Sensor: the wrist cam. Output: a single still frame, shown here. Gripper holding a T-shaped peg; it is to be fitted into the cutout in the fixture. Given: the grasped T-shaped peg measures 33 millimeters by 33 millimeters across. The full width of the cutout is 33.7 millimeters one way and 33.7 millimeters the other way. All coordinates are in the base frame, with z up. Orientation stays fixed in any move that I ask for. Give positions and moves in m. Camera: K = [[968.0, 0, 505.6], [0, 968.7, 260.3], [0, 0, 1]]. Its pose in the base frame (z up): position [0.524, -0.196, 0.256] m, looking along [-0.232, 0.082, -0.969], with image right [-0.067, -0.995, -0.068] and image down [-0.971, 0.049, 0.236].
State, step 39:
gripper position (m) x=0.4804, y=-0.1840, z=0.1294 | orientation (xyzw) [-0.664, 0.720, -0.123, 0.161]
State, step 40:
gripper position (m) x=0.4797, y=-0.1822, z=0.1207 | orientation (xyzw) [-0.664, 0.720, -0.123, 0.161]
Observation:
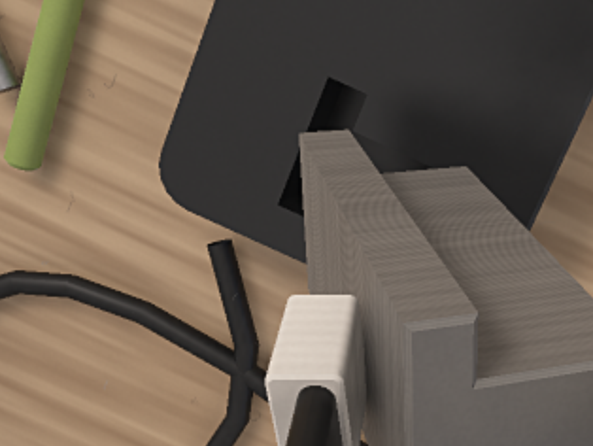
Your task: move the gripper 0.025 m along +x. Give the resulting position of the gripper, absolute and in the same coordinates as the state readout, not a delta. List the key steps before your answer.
Now at x=0.4797, y=-0.1822, z=0.1207
Move by x=0.0250, y=0.0000, z=0.0000
x: 0.4797 + 0.0250 = 0.5047
y: -0.1822 + 0.0000 = -0.1822
z: 0.1207 + 0.0000 = 0.1207
Answer: x=0.5047, y=-0.1822, z=0.1207
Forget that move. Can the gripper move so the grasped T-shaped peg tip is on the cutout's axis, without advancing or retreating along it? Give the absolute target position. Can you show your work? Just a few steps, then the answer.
Now at x=0.4797, y=-0.1822, z=0.1207
Move by x=0.0020, y=0.0115, z=0.0000
x: 0.4797 + 0.0020 = 0.4817
y: -0.1822 + 0.0115 = -0.1707
z: 0.1207 + 0.0000 = 0.1207
Answer: x=0.4817, y=-0.1707, z=0.1207
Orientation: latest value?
[-0.664, 0.720, -0.123, 0.161]
